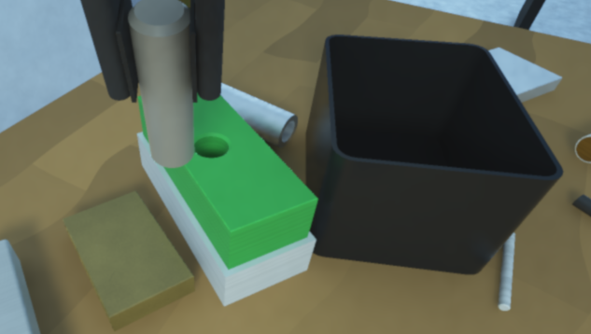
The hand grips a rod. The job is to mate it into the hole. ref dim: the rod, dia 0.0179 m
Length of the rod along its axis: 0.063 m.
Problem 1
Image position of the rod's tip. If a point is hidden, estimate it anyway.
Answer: [172, 153]
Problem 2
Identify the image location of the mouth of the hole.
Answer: [211, 144]
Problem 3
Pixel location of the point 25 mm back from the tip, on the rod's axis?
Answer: [168, 109]
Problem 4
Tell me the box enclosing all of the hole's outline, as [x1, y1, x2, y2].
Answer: [193, 134, 228, 156]
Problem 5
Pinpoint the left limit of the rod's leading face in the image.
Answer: [156, 153]
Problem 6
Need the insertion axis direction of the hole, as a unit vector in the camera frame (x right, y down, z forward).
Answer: [0.00, 0.67, 0.74]
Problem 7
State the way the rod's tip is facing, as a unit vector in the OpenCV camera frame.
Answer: [-0.02, 0.49, 0.87]
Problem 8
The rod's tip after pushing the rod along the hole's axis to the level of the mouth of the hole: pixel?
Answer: [177, 208]
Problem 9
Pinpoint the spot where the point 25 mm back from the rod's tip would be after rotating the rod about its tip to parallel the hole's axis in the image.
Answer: [168, 99]
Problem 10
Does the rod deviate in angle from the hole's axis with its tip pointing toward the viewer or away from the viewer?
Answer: Away
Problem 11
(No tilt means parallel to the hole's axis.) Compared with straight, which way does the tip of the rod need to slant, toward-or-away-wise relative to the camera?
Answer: Toward the camera
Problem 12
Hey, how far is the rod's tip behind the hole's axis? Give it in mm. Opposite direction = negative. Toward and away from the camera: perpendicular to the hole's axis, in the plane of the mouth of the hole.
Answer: -47
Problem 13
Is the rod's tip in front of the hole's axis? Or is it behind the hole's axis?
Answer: In front
